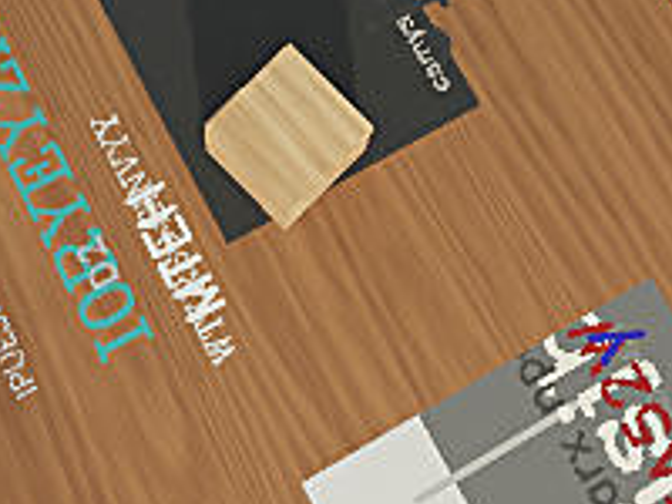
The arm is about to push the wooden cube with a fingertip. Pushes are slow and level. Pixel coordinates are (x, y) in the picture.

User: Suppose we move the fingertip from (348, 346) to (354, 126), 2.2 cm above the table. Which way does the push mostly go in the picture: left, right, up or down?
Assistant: up

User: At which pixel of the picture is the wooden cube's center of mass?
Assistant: (287, 138)

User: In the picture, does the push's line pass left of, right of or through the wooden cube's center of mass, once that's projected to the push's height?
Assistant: Right of it

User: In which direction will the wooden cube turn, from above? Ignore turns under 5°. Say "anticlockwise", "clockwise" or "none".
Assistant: anticlockwise
